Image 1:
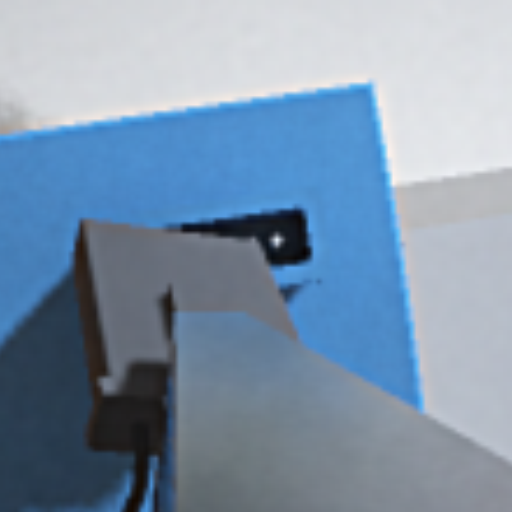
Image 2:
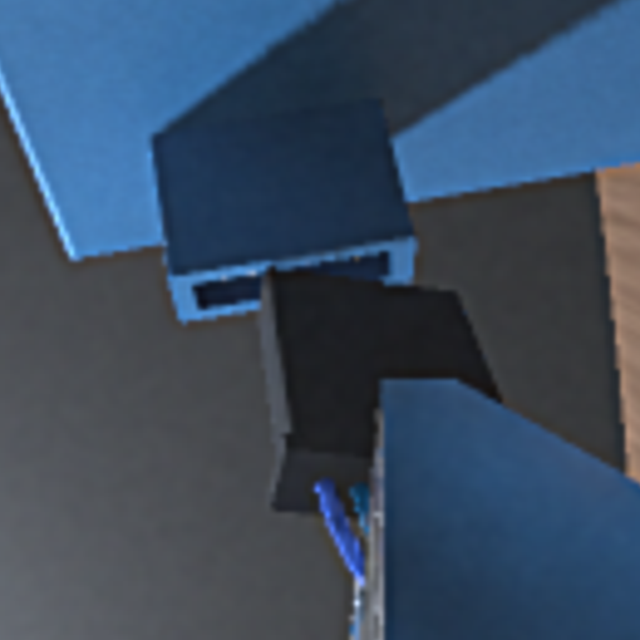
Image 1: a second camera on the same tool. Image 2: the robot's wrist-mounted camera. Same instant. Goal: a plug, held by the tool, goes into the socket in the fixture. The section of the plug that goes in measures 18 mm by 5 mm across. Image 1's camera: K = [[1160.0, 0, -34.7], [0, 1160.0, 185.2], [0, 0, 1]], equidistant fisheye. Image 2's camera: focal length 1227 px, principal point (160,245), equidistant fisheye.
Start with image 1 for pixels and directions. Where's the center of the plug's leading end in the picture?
(166,251)

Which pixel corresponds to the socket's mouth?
(218,247)

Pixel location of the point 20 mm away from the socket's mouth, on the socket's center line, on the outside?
(240,230)

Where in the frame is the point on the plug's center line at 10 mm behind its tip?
(182,307)

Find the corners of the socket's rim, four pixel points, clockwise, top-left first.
(121,233), (304,206), (312,262), (129,289)

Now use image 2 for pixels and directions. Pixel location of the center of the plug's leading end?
(358,301)

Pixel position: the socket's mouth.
(294,280)

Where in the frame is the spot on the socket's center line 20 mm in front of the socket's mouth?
(333,487)

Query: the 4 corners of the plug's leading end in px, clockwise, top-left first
(266,264), (458,290), (445,337), (256,312)

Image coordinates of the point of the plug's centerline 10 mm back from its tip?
(374,360)

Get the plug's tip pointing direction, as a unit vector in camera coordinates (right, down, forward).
[0.00, -0.45, 0.89]

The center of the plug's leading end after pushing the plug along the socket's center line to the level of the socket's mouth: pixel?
(352,272)

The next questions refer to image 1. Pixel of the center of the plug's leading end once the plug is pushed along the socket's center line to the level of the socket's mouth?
(164,253)

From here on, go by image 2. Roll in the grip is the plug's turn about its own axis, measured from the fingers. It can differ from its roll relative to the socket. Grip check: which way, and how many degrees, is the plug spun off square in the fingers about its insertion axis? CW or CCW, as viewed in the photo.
CW 8°

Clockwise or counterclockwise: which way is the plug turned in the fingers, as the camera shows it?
clockwise

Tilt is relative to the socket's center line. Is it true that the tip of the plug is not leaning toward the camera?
Yes

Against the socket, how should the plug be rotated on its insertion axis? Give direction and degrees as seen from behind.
Anticlockwise 18°
